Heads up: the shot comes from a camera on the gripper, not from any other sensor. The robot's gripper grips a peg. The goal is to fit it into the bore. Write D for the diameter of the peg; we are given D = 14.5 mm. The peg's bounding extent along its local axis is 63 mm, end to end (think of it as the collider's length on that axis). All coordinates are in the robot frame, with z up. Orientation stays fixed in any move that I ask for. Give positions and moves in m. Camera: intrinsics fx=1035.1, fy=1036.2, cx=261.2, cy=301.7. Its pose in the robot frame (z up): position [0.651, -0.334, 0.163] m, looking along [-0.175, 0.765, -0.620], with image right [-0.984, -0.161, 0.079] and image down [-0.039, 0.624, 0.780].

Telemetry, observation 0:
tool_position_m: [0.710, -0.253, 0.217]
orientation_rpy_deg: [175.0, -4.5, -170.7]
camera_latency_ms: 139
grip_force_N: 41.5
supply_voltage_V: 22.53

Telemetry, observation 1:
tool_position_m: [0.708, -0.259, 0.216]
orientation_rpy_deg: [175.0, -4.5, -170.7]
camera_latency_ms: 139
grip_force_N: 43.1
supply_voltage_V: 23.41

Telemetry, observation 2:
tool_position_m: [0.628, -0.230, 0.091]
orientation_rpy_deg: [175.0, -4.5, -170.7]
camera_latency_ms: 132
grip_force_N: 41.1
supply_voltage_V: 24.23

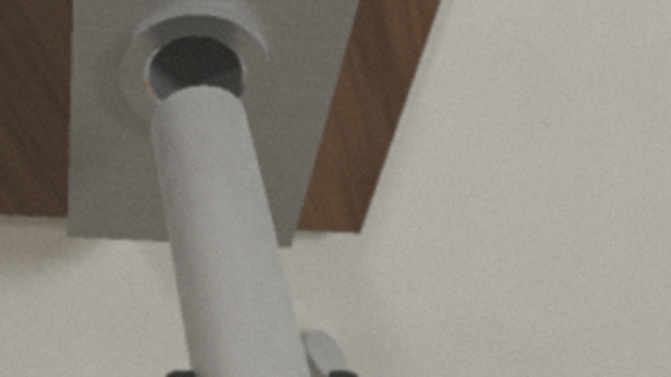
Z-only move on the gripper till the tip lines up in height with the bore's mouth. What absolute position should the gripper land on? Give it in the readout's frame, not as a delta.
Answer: [0.628, -0.230, 0.080]
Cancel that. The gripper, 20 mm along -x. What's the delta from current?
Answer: [-0.020, 0.000, 0.000]
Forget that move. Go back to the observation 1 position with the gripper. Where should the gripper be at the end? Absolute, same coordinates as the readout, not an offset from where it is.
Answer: [0.708, -0.259, 0.216]
